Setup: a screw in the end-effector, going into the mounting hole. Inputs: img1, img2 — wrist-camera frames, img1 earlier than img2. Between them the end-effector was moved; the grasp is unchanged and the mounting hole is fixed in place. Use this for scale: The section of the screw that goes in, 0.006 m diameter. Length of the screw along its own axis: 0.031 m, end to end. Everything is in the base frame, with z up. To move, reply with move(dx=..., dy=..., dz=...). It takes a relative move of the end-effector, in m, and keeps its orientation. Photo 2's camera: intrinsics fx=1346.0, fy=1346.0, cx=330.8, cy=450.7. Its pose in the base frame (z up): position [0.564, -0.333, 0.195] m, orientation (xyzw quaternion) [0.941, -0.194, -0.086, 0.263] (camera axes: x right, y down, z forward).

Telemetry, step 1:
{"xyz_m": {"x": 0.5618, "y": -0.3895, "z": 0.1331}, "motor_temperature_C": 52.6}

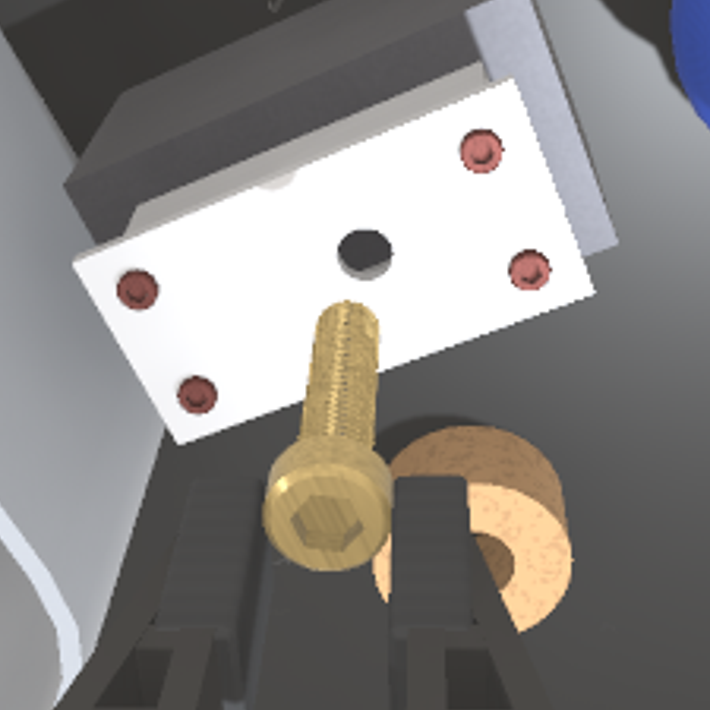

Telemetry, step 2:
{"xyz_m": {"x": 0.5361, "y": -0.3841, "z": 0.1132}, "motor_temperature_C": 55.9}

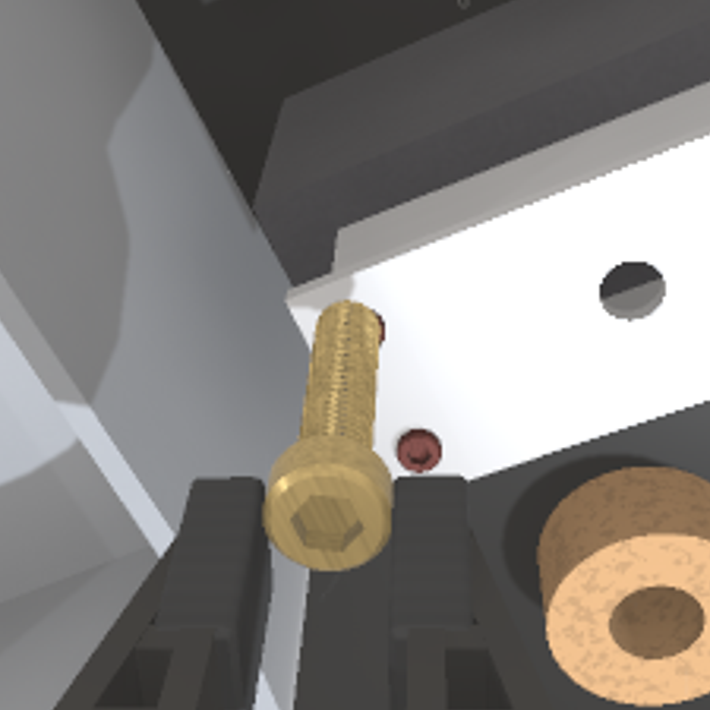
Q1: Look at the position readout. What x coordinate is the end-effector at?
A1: 0.5361 m
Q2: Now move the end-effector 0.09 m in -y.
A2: move(dx=0.0000, dy=-0.0900, dz=0.0000)
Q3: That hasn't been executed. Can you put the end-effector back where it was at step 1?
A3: move(dx=0.0257, dy=-0.0054, dz=0.0199)
